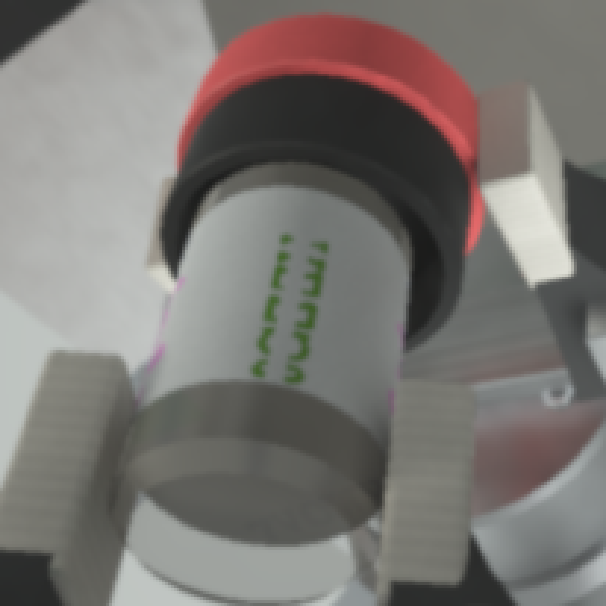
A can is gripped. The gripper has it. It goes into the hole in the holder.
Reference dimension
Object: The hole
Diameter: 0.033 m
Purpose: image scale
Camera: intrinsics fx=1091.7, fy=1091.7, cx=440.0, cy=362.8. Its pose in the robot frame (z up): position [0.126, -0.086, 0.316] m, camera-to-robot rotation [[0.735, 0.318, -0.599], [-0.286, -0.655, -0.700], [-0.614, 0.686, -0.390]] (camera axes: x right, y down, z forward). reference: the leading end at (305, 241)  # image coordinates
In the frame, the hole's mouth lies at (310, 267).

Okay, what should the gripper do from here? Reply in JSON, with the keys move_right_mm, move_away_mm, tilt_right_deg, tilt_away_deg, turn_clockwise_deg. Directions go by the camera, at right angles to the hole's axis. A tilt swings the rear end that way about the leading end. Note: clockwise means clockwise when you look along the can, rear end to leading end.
{"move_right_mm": 1.4, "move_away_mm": 5.6, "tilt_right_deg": -3, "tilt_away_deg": 4, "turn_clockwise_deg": 0}

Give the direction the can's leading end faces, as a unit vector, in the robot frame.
[-0.61, -0.03, -0.79]

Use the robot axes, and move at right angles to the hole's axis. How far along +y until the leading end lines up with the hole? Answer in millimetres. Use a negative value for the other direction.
-5.5

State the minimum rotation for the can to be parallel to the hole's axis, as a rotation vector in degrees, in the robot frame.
[2, -4, -1]

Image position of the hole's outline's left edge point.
(176, 230)

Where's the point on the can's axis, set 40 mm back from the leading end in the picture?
(247, 521)

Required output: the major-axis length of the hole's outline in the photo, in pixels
275 px

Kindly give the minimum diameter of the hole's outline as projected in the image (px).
191 px

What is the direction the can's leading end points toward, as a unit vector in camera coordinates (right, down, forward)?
[0.04, -0.72, 0.70]

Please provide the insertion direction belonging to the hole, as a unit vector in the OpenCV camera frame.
[0.10, -0.75, 0.66]

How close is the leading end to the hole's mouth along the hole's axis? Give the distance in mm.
1.6 mm

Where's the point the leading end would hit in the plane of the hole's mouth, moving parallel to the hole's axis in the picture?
(307, 232)
